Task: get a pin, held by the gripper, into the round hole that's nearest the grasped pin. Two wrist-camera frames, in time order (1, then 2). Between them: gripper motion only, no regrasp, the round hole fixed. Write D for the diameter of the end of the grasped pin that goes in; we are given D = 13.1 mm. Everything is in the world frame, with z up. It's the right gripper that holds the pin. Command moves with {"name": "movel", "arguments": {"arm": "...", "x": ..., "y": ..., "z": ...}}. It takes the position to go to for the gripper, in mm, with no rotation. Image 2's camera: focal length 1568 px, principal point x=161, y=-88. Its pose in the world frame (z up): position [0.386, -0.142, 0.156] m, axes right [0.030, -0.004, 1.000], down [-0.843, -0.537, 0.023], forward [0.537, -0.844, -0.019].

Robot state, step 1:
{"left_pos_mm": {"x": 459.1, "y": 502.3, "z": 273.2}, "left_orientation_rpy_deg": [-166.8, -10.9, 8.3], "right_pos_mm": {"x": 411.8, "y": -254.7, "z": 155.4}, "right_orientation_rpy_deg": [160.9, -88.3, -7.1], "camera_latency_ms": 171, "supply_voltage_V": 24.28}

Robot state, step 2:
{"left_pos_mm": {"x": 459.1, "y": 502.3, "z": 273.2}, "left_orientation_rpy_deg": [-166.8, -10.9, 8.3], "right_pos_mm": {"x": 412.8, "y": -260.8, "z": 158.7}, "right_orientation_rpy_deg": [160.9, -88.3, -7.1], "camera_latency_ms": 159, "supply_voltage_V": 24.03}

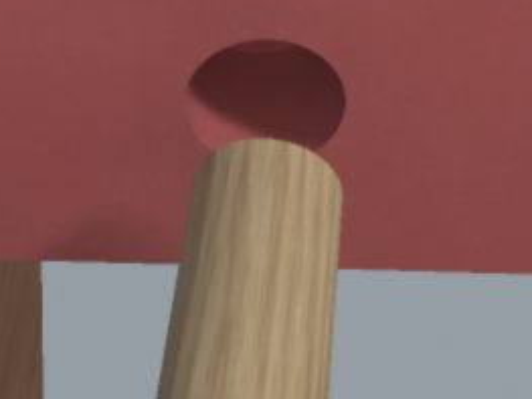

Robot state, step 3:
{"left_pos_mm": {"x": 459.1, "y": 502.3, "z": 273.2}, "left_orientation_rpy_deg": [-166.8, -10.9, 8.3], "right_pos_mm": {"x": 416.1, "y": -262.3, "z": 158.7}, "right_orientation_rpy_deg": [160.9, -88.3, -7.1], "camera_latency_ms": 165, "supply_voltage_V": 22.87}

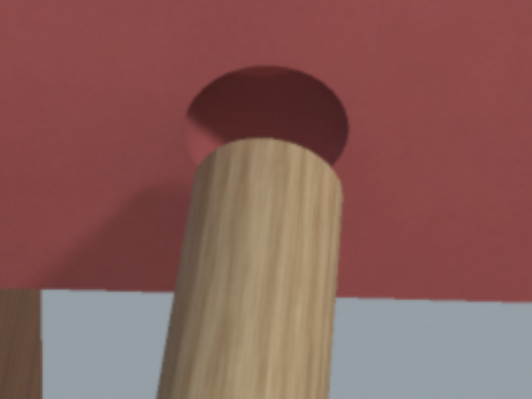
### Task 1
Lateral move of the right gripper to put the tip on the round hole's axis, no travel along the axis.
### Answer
{"name": "movel", "arguments": {"arm": "right", "x": 417.6, "y": -259.1, "z": 158.5}}
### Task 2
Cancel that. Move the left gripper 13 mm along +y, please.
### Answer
{"name": "movel", "arguments": {"arm": "left", "x": 459.1, "y": 515.3, "z": 273.2}}
